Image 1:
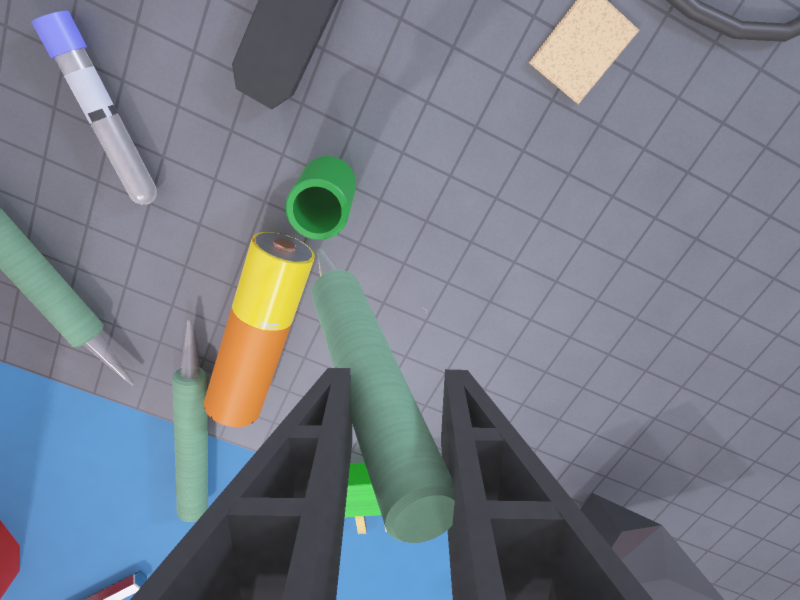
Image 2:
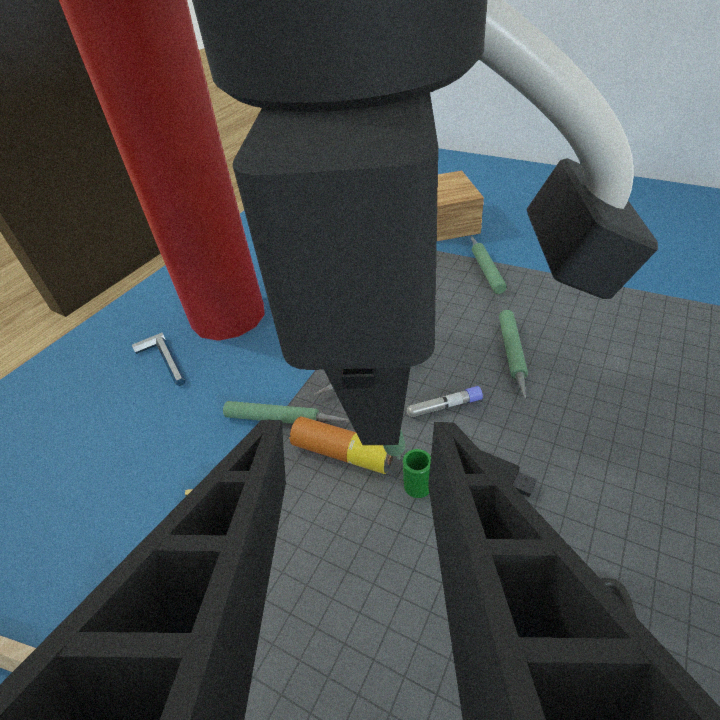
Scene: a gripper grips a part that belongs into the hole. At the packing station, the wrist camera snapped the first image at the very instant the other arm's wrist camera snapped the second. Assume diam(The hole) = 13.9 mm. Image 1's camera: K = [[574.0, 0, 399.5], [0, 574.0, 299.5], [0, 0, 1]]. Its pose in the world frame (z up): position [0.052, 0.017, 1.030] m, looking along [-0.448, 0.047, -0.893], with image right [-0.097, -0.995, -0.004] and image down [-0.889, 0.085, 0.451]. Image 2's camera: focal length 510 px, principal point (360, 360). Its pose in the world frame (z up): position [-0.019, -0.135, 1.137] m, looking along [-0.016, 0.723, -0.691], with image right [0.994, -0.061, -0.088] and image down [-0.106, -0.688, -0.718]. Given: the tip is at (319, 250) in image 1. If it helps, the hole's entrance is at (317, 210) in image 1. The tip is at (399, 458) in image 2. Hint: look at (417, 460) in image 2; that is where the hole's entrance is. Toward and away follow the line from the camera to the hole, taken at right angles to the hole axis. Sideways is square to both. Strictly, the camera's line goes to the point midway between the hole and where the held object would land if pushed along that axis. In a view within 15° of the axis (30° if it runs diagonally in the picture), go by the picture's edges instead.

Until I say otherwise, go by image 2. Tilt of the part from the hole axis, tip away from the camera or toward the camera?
Away
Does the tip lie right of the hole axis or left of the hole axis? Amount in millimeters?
11 mm left
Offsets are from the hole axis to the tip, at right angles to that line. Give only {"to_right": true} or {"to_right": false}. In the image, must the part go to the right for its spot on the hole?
{"to_right": true}
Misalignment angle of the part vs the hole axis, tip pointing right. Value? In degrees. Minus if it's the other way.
4.5
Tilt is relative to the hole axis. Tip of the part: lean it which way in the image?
Left
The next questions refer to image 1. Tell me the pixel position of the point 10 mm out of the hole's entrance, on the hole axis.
(312, 222)
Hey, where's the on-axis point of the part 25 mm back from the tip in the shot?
(336, 293)
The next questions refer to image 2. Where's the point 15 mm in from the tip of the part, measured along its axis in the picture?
(396, 450)
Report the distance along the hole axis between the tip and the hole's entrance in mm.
3 mm
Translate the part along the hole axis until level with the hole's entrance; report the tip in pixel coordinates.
(399, 461)
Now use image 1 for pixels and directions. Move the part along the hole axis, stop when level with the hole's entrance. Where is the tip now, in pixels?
(320, 247)
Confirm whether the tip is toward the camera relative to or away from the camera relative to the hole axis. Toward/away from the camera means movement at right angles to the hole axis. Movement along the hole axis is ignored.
Away
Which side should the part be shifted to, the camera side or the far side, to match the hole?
The camera side, 10 mm.
